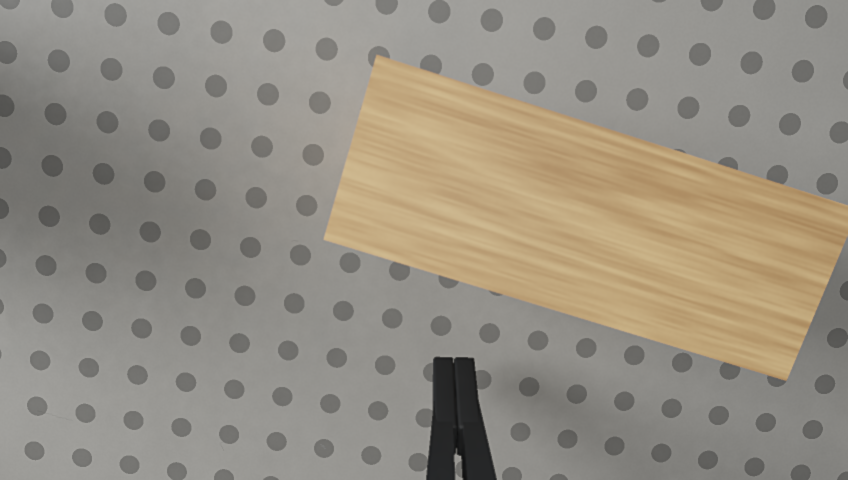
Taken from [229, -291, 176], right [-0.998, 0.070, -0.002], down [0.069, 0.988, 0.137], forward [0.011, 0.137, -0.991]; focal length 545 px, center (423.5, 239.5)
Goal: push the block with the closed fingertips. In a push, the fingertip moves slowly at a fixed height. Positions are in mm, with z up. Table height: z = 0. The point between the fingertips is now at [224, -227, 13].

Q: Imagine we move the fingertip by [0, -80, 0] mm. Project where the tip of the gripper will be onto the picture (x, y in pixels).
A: [435, 107]

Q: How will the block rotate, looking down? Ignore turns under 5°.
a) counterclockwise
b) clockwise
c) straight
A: b
